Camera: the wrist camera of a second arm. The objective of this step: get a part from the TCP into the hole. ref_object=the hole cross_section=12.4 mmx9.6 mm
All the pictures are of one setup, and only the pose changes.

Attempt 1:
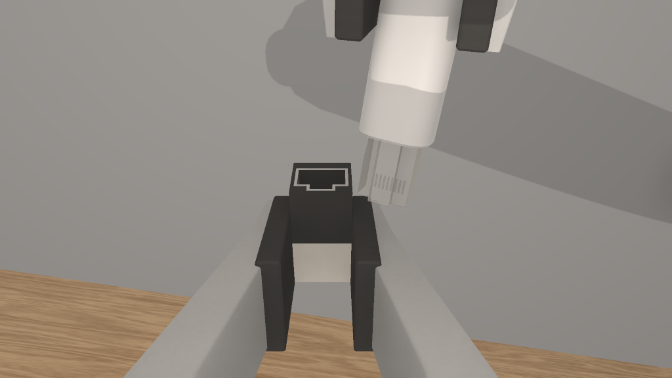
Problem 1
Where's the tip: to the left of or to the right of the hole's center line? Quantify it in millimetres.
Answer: 15.7 mm right
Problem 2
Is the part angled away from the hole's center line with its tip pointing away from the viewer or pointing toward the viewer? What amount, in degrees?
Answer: 10.1° toward

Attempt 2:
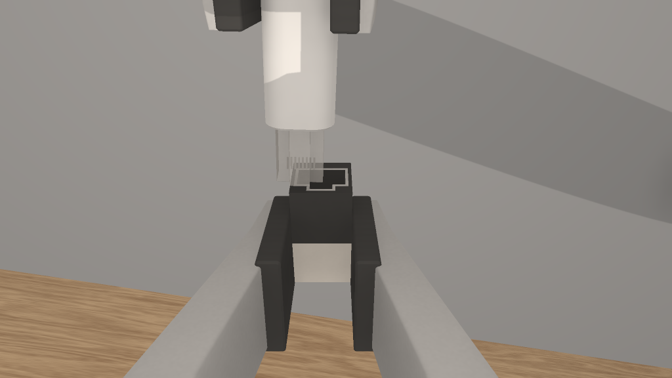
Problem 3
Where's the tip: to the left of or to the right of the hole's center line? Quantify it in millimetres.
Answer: 5.5 mm left
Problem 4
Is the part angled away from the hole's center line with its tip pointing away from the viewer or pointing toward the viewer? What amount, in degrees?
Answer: 3.9° toward

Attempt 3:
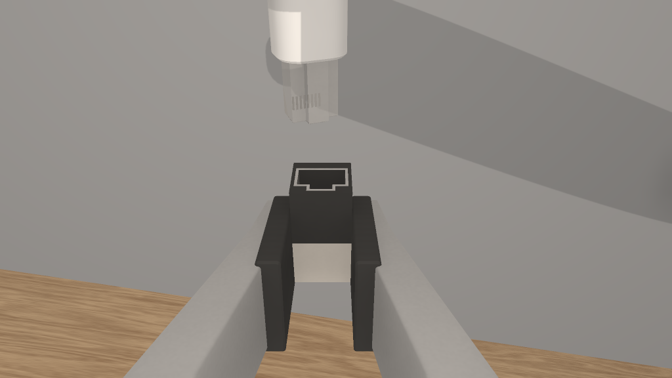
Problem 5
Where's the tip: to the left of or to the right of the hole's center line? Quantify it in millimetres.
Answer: 2.2 mm left
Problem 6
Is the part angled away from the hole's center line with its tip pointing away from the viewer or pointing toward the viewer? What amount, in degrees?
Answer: 0.0°

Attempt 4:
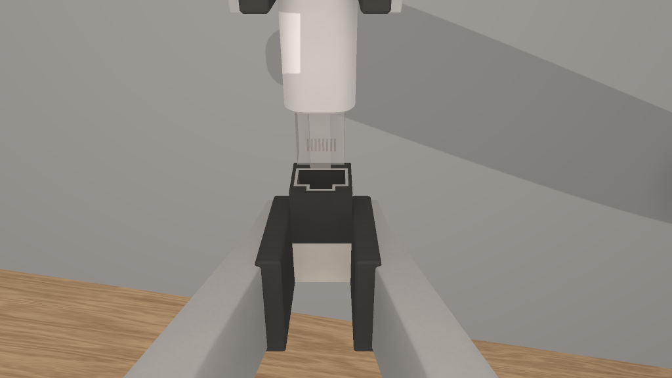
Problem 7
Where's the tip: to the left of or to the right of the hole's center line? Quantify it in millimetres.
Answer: 0.0 mm
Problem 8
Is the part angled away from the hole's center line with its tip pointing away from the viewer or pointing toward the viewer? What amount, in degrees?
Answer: 0.0°

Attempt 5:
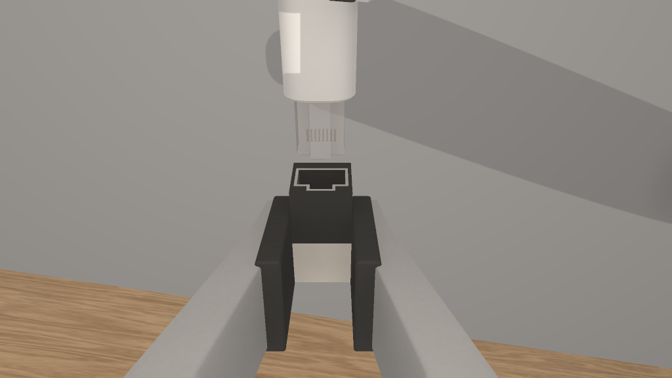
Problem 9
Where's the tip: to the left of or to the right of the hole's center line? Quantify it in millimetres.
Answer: 0.0 mm
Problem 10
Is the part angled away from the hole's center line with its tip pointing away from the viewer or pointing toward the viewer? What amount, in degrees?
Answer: 0.0°

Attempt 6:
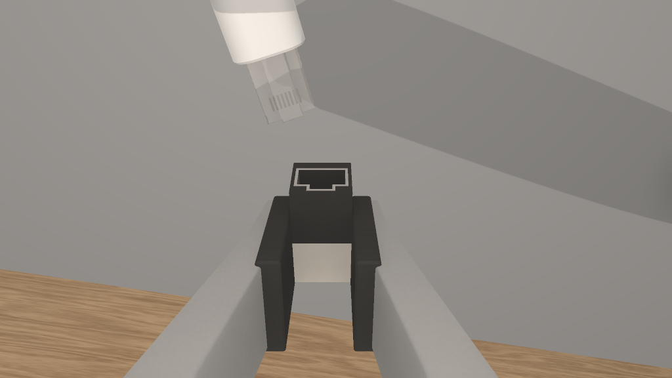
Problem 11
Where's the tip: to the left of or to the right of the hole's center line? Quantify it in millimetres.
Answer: 7.2 mm left
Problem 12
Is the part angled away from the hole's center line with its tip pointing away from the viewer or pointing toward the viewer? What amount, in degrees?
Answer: 3.0° toward

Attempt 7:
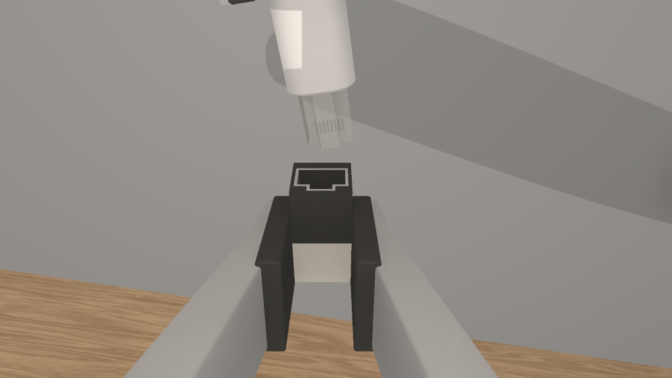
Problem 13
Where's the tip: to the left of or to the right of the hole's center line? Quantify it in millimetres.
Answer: 2.6 mm right

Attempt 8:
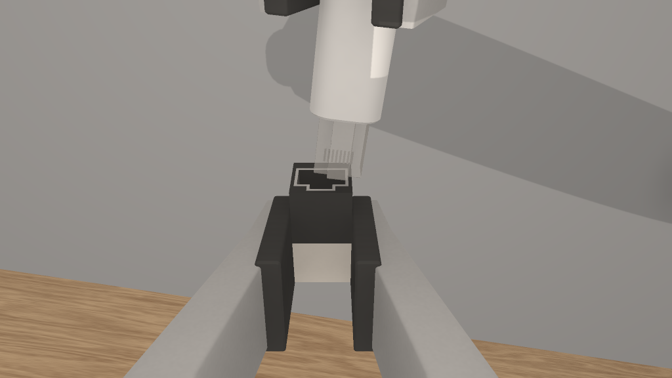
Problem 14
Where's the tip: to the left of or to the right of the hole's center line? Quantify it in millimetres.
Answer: 4.0 mm right
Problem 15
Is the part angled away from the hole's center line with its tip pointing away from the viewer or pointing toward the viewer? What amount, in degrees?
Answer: 4.1° toward
